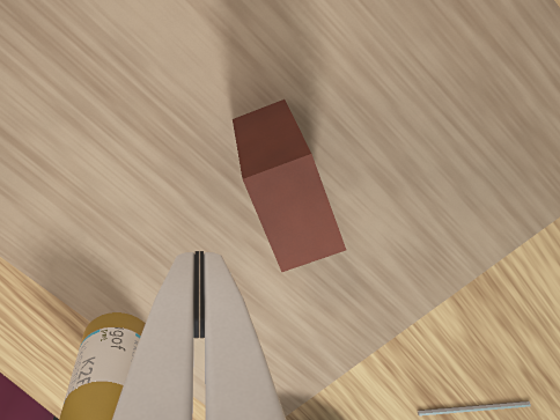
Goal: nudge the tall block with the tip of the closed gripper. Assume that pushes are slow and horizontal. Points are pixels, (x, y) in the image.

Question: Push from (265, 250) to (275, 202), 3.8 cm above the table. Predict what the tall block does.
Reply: It slides along with almost no turn.
